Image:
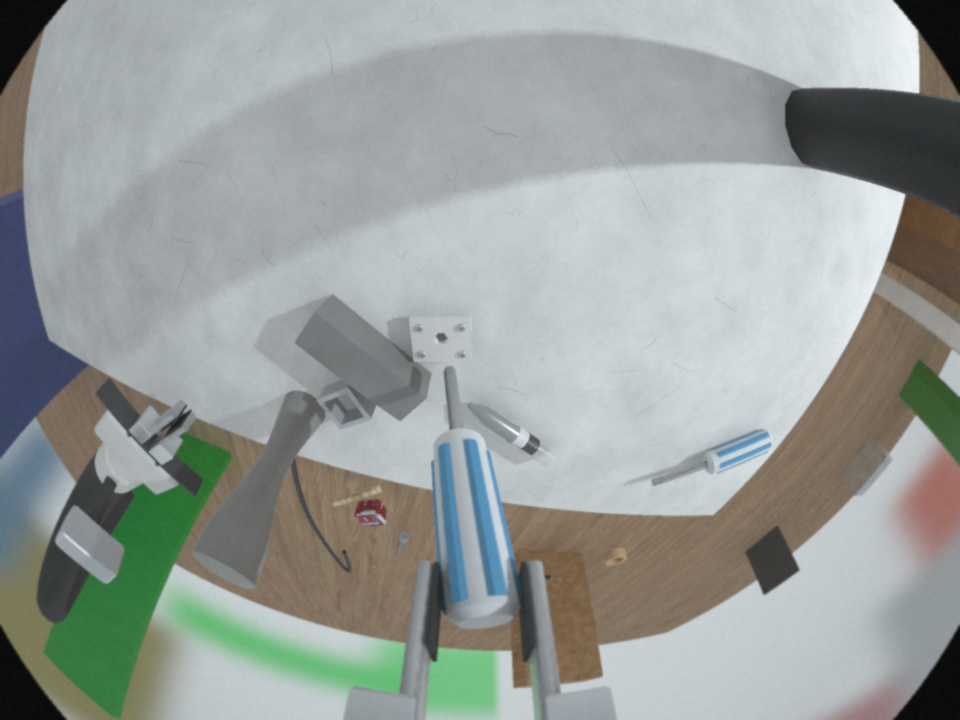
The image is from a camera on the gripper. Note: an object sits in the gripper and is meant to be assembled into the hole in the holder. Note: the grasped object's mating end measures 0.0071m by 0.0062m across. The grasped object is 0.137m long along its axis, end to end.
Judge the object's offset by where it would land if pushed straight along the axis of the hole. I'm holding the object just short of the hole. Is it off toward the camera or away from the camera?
It's off away from the camera.
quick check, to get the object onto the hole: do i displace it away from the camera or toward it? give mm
toward the camera, 13.5 mm
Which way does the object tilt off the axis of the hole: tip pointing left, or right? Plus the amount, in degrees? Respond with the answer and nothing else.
8 deg left
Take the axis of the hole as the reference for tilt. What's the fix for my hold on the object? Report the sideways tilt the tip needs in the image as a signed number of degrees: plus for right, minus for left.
8°
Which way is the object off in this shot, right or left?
It's off to the right.
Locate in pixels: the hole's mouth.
(440, 338)
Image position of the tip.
(449, 370)
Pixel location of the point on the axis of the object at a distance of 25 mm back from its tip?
(452, 396)
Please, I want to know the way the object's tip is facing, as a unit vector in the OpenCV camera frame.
[-0.14, -0.52, 0.84]
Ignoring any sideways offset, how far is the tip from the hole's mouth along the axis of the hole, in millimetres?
10.4 mm
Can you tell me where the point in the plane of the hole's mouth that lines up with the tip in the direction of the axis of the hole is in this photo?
(450, 360)
